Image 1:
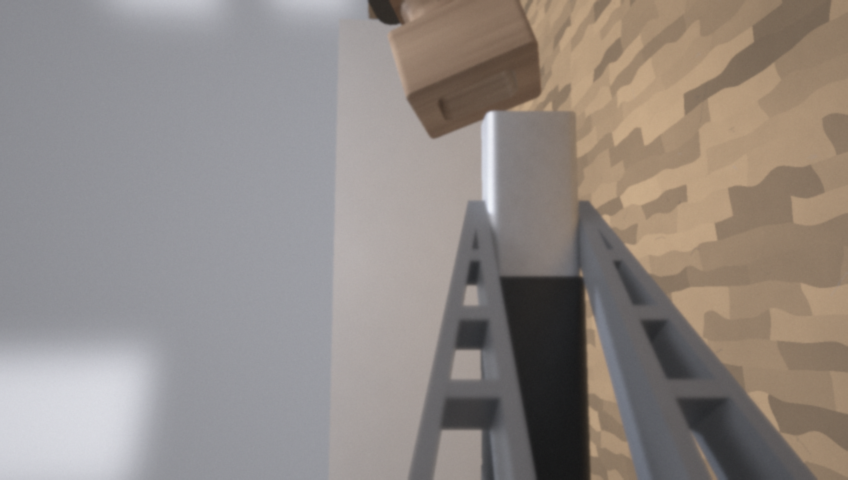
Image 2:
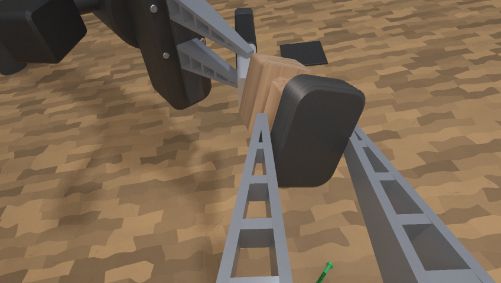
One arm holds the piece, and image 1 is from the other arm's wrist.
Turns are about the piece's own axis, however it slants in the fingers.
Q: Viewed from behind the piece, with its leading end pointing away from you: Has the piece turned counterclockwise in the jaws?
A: no

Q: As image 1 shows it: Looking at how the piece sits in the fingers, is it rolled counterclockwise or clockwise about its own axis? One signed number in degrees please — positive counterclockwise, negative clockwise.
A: 12

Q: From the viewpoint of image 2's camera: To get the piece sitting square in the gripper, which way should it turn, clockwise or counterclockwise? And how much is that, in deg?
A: 12° counterclockwise

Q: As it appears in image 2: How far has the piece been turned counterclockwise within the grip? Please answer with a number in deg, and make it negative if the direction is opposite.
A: -12

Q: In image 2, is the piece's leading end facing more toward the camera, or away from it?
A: away
